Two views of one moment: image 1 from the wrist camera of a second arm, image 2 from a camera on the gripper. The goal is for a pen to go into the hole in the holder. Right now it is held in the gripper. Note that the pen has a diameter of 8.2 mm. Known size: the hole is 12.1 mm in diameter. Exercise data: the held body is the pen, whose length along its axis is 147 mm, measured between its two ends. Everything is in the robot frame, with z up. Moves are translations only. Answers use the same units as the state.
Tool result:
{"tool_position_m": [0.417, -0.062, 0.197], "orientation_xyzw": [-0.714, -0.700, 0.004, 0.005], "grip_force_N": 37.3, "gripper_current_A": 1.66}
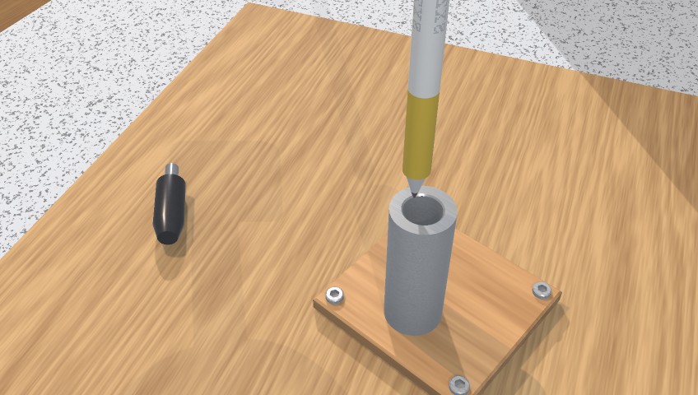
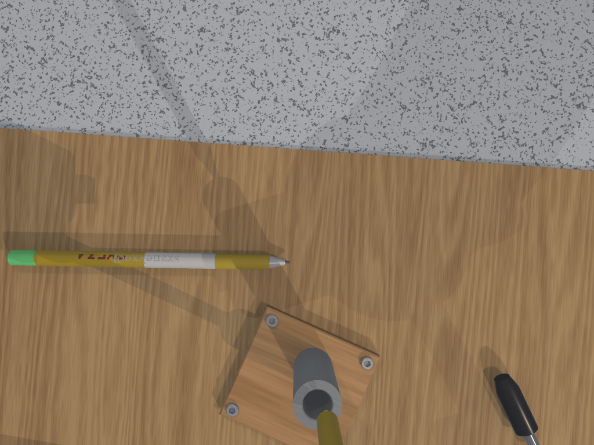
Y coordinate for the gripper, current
-0.062 m

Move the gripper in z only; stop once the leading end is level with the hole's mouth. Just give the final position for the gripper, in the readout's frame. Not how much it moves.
[0.417, -0.062, 0.193]

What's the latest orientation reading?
[-0.714, -0.700, 0.004, 0.005]
